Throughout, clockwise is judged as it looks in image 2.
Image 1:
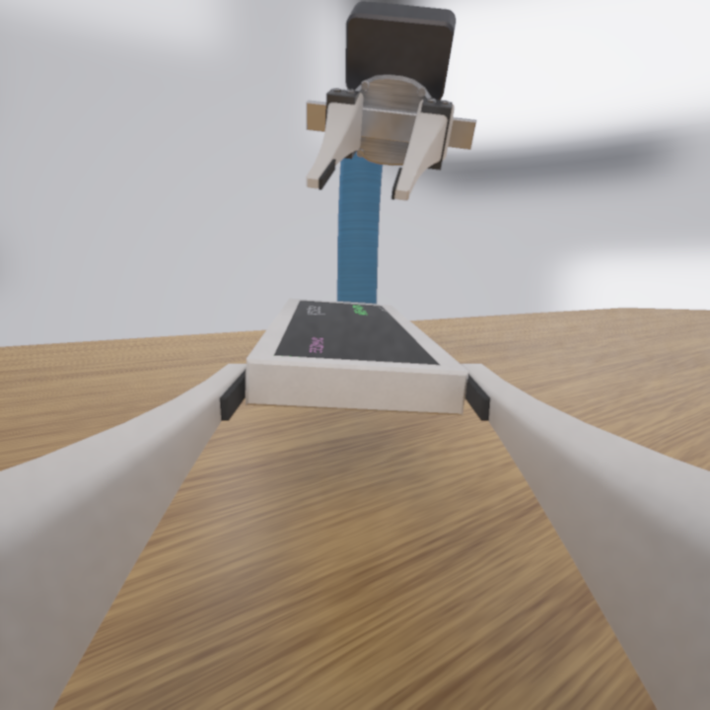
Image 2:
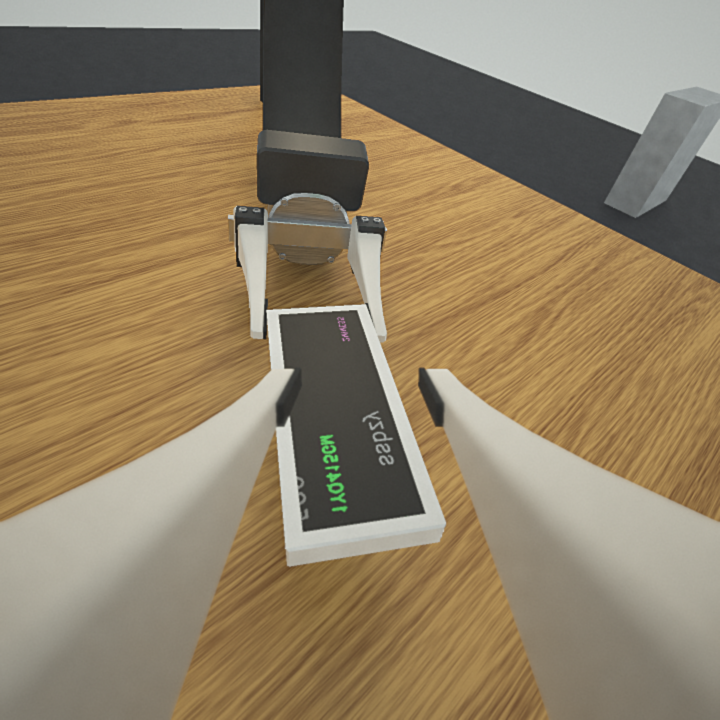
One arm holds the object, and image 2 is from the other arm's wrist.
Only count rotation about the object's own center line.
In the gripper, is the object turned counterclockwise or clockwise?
Counterclockwise
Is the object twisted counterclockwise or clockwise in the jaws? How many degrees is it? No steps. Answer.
Counterclockwise, 4.3 deg
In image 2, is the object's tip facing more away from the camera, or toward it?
Toward
